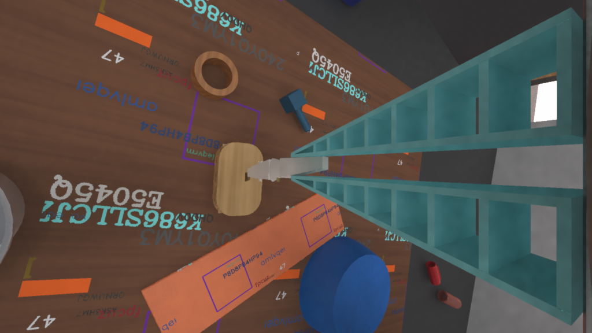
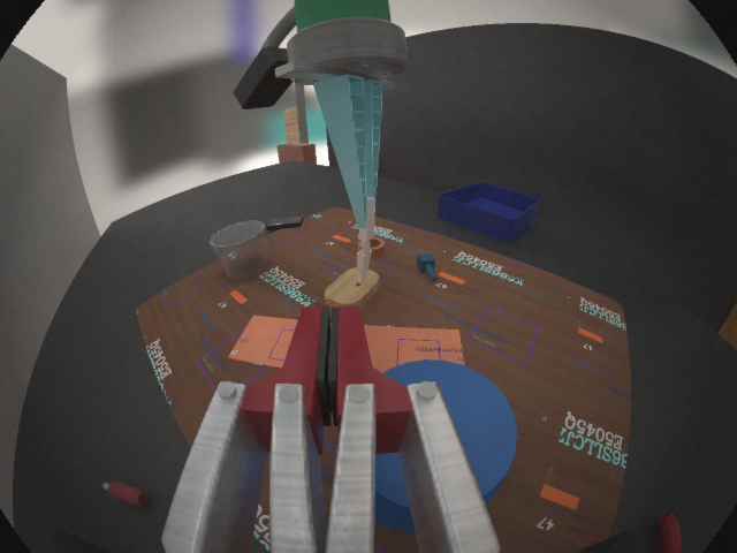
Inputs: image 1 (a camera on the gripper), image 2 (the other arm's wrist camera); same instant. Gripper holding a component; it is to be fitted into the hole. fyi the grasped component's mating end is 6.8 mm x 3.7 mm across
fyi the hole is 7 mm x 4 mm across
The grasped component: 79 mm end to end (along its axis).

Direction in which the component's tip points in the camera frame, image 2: [-0.10, 0.82, 0.56]

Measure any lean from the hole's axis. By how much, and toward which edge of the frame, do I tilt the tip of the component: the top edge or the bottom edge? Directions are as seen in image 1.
6° toward the top edge

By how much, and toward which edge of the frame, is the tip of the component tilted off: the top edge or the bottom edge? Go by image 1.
6° toward the bottom edge
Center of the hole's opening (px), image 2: [358, 284]
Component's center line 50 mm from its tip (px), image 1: [290, 167]
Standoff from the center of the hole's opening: 1 mm

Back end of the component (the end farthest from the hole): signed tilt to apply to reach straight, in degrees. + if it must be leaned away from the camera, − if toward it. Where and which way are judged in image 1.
-6°
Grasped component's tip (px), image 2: [361, 281]
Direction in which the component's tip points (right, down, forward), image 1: [-0.65, 0.09, 0.75]
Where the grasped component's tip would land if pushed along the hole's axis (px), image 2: [361, 282]
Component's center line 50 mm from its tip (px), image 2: [366, 231]

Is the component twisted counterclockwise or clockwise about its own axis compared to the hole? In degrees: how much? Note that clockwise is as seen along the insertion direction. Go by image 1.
Can't tell exactly from this view: somewhere between 7° clockwise and 22° counterclockwise. A closer look or another angle would help.
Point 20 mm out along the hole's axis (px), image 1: [259, 178]
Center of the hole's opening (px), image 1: [247, 176]
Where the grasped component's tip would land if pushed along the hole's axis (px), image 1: [249, 172]
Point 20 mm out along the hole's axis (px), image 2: [357, 265]
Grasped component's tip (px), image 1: [249, 172]

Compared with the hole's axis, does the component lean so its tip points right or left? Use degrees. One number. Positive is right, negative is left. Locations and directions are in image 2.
-8

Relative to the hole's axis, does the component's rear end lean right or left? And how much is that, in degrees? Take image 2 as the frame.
Right, 8°

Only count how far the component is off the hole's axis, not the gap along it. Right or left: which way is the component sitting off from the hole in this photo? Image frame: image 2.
right

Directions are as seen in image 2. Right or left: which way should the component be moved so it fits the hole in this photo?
left
